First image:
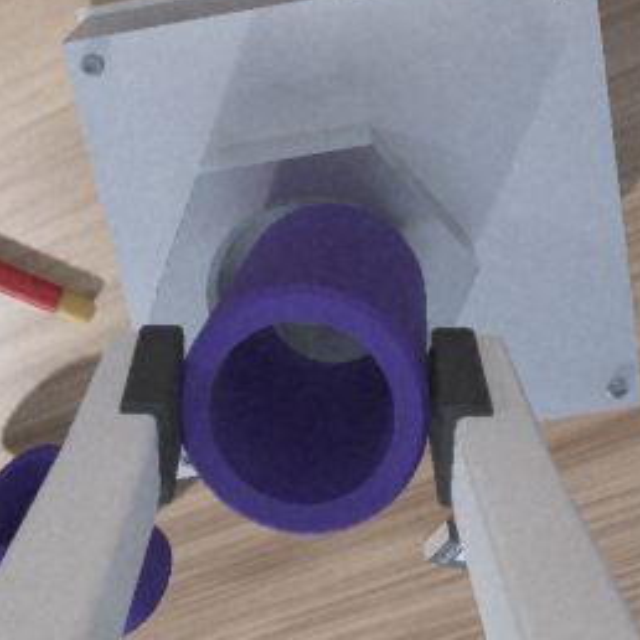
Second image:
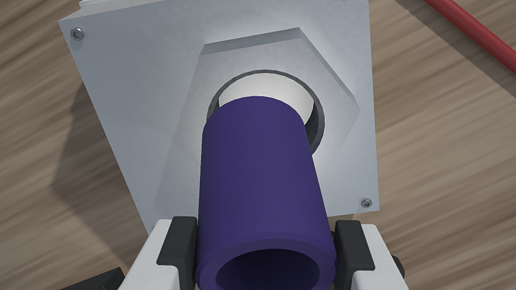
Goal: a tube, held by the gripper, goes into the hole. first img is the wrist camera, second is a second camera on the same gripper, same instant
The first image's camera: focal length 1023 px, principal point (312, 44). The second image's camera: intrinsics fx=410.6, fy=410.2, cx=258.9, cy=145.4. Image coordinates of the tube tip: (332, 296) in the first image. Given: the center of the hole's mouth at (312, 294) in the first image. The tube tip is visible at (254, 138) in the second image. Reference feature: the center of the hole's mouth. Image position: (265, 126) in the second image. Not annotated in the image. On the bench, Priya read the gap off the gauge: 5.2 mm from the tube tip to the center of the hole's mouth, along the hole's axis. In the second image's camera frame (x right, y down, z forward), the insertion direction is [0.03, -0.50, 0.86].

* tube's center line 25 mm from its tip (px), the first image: (320, 339)
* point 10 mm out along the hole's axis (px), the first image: (312, 319)
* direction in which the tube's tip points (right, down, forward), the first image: [0.10, -0.06, 0.99]
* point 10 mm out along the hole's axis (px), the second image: (264, 139)
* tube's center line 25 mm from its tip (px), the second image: (259, 190)
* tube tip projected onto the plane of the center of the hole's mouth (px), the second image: (254, 132)
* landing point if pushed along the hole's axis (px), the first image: (331, 283)
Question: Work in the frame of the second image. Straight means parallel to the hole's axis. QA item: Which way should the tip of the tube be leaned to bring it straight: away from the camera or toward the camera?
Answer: The tip should be leaned 11° away from the camera.
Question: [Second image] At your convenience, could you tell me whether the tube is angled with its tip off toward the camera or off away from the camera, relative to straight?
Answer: Toward
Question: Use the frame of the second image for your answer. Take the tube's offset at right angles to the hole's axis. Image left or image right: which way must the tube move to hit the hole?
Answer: Image right
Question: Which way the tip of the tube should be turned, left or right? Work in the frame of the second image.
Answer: It should be turned to the right.
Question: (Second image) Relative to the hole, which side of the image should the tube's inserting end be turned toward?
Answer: Right
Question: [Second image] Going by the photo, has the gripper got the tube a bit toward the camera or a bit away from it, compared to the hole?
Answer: A bit away from the camera, 2.7 mm.
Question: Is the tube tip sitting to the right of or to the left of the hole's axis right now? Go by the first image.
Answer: right
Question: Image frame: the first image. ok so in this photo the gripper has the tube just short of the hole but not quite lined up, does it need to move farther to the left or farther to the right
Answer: farther to the left
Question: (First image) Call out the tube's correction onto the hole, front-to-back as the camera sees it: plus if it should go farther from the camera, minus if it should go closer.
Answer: +2.4 mm
